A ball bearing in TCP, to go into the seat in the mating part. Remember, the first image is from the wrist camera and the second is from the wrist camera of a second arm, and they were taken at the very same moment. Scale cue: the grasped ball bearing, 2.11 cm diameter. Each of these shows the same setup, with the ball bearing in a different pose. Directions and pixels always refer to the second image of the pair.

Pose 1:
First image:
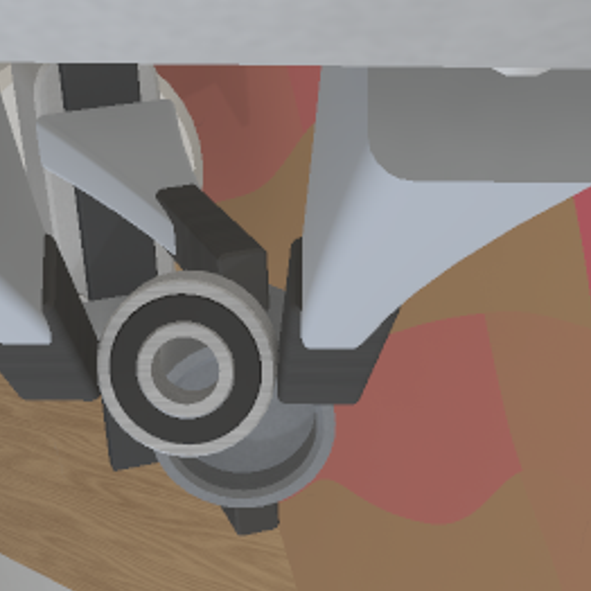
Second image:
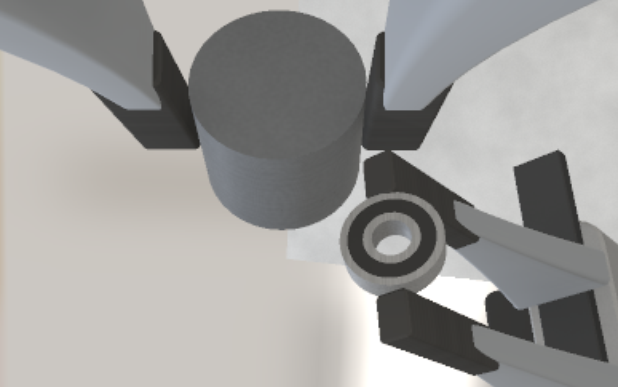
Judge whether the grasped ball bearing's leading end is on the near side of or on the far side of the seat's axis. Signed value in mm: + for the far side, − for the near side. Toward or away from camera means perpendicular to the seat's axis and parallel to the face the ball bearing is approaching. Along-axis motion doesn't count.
-3.6
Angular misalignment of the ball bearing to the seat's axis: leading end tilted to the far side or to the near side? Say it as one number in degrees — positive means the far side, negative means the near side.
4
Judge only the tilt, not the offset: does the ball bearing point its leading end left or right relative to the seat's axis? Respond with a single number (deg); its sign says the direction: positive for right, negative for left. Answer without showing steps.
-11
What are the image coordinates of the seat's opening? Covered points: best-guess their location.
[283, 161]

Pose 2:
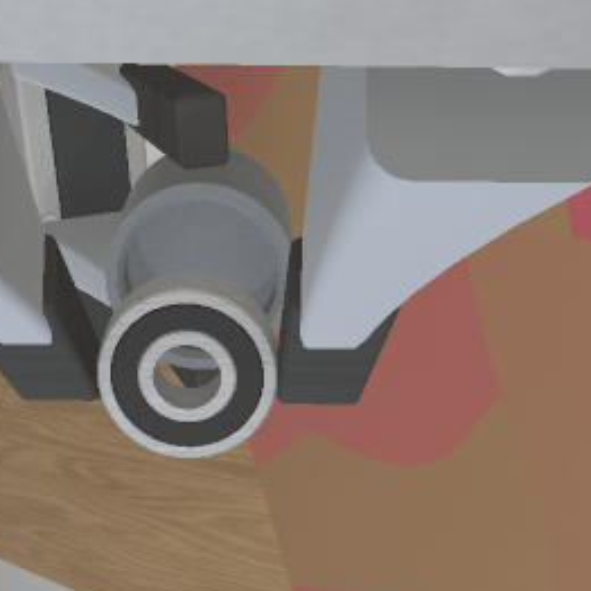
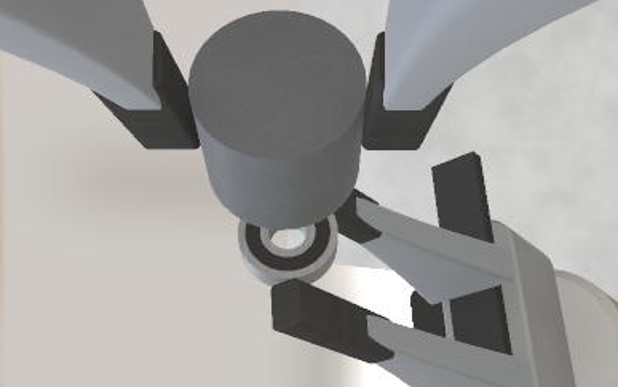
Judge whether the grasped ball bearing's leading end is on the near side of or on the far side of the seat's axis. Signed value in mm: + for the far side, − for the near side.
-0.1
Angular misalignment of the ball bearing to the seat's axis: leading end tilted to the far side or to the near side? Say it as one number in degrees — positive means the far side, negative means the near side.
0
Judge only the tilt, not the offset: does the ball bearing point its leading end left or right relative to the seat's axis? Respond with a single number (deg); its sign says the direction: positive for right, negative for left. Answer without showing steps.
0
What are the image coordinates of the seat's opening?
[283, 161]

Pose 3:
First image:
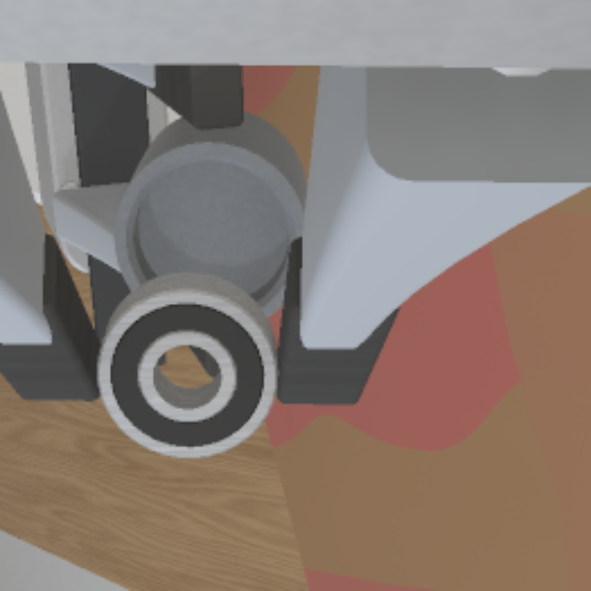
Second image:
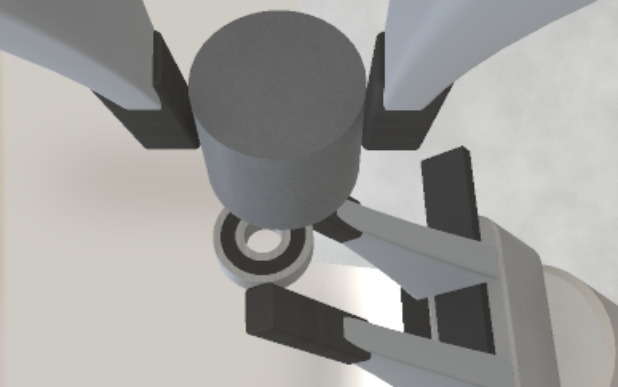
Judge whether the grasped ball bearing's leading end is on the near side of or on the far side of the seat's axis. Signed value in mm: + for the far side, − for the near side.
-0.2
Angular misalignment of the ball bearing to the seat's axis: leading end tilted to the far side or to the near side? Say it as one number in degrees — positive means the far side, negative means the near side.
-2
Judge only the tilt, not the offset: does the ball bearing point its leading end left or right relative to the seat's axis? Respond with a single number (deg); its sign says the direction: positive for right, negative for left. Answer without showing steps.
0
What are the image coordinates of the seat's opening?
[283, 161]

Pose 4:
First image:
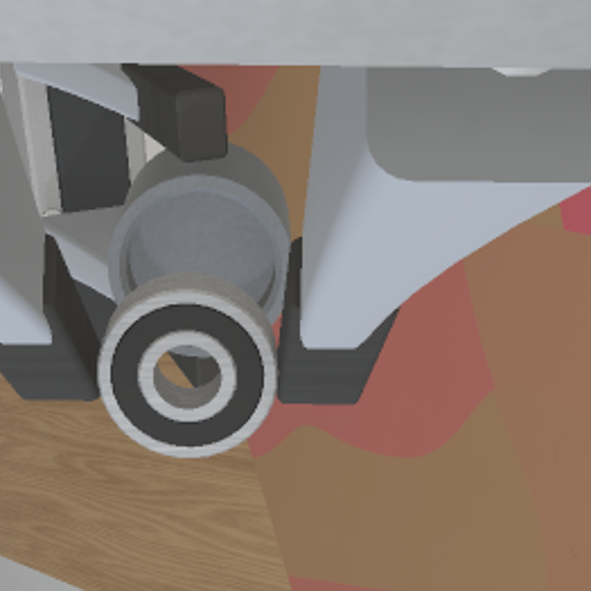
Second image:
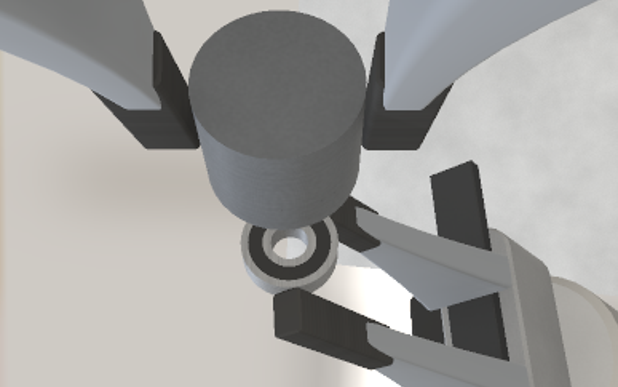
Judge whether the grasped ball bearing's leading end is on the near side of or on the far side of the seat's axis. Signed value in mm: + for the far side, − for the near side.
0.0
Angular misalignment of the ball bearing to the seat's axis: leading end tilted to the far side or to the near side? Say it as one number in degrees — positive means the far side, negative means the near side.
0
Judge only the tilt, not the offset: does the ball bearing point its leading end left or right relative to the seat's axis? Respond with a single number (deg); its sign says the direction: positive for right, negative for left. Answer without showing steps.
0
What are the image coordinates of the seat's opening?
[283, 161]

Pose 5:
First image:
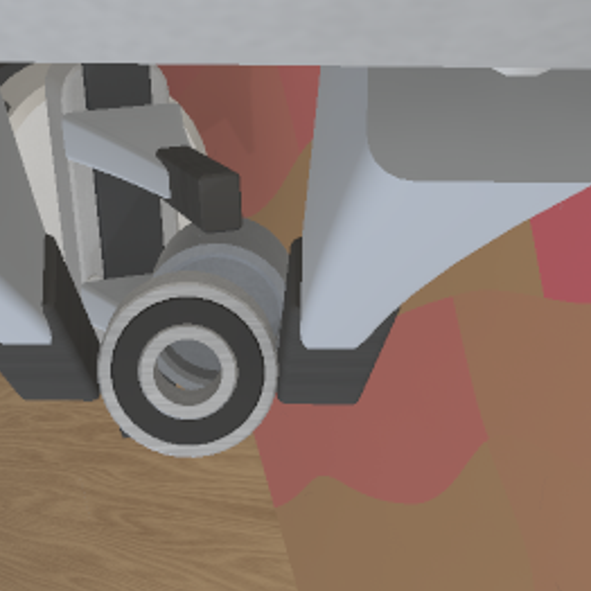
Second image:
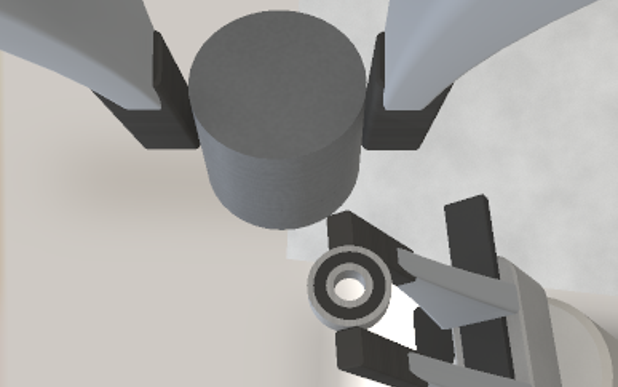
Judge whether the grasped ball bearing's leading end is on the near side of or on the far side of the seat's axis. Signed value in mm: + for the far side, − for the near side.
1.6
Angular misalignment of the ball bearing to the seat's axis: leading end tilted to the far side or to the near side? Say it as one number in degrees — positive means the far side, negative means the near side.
-3
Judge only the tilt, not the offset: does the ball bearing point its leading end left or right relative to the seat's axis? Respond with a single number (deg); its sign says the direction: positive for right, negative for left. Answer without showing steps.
-2
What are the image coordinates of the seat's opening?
[283, 161]
